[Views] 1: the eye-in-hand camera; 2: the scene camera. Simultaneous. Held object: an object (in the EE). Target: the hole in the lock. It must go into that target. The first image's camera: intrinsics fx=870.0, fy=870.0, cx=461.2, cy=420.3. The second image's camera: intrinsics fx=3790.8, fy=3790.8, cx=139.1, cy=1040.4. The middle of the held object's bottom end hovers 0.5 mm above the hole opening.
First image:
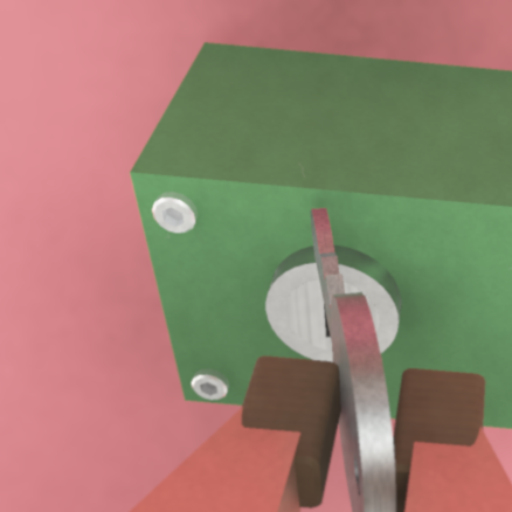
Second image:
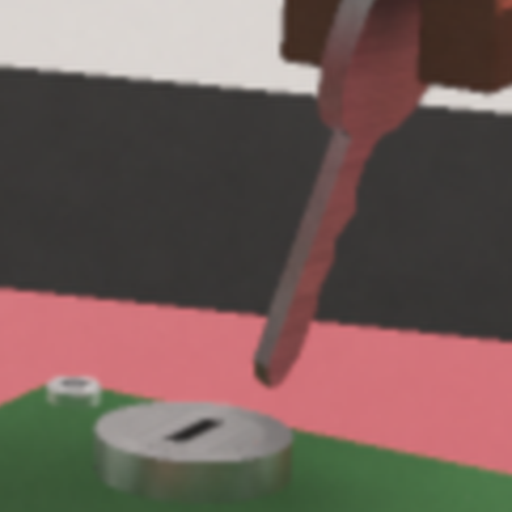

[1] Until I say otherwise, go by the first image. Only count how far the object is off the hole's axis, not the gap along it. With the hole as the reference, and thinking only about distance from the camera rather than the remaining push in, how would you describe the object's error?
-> Closer to the camera than the target
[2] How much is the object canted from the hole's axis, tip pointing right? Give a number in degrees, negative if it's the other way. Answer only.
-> -14
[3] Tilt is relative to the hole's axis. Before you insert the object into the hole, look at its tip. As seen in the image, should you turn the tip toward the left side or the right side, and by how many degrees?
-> The right side, 14 degrees
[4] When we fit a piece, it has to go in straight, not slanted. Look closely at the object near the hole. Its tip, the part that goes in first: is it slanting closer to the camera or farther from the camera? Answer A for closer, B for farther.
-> B
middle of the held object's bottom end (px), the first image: (317, 218)
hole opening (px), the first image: (332, 316)
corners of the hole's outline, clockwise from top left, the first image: (323, 293), (339, 295), (341, 338), (325, 336)
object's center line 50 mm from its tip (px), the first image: (375, 489)
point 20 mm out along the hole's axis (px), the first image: (309, 413)
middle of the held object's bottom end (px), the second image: (268, 383)
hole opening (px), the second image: (194, 431)
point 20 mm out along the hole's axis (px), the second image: (203, 234)
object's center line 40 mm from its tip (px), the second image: (400, 19)
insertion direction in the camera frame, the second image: [-0.04, 0.89, 0.45]
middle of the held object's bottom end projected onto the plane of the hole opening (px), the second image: (268, 387)
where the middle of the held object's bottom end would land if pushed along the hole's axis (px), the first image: (318, 216)
